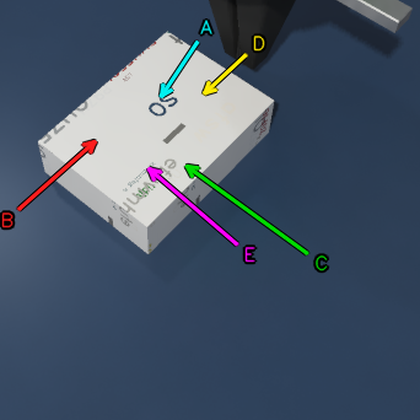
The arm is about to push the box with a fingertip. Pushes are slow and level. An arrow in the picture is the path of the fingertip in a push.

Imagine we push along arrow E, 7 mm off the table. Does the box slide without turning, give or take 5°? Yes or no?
No
